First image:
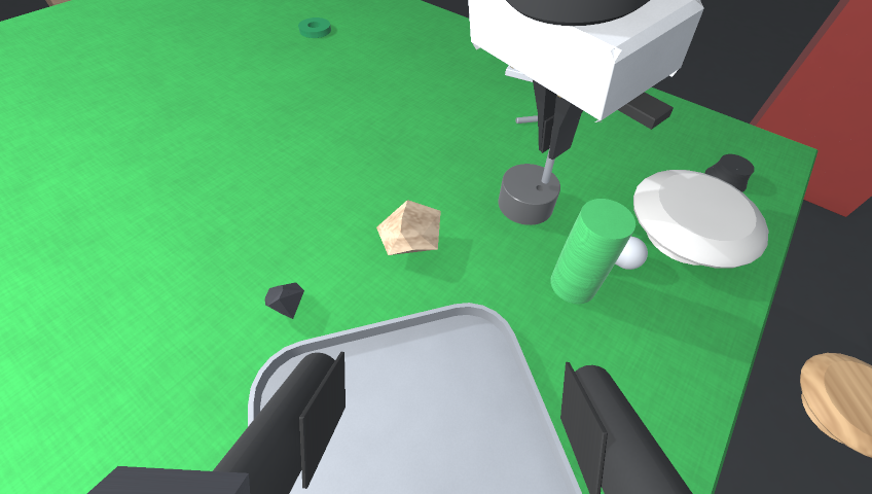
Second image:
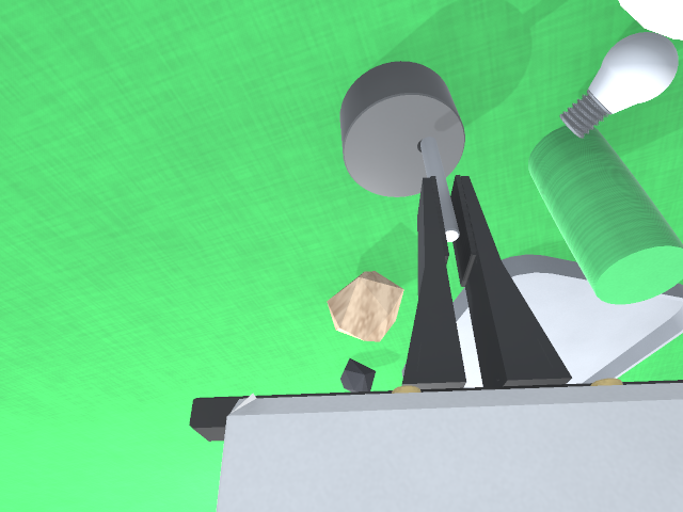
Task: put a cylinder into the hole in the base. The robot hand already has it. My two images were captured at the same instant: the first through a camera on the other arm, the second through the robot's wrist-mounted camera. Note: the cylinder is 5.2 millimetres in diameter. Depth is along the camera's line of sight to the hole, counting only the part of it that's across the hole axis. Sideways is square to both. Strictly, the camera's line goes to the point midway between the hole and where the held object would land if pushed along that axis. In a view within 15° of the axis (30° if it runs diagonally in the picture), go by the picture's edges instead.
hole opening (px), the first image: (540, 188)
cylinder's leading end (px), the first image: (545, 181)
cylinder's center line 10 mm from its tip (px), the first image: (547, 170)
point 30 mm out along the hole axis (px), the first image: (550, 154)
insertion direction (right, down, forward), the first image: [-0.03, 0.61, 0.79]
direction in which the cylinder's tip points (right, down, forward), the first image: [0.00, 0.63, 0.78]
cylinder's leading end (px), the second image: (428, 143)
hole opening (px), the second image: (425, 145)
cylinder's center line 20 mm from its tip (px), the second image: (437, 183)
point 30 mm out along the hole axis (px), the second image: (443, 205)
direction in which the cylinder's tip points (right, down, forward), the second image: [-0.02, -0.75, 0.67]
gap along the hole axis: 4 mm
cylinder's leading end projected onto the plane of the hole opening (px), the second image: (426, 135)
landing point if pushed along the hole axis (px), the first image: (543, 185)

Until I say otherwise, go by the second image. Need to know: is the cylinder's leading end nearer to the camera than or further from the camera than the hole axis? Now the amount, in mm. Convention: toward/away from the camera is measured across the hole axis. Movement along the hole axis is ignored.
4 mm nearer

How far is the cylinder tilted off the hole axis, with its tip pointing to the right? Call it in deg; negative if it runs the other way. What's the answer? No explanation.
2

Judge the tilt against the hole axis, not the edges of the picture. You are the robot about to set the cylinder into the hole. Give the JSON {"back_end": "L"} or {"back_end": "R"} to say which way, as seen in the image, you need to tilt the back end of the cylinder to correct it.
{"back_end": "R"}

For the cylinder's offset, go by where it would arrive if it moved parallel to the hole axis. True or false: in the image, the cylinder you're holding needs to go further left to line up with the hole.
True

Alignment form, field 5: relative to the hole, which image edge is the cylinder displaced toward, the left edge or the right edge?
Right edge

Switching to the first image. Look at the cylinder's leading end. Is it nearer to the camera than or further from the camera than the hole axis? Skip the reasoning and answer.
further

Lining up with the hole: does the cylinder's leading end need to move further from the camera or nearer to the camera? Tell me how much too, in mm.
3 mm nearer
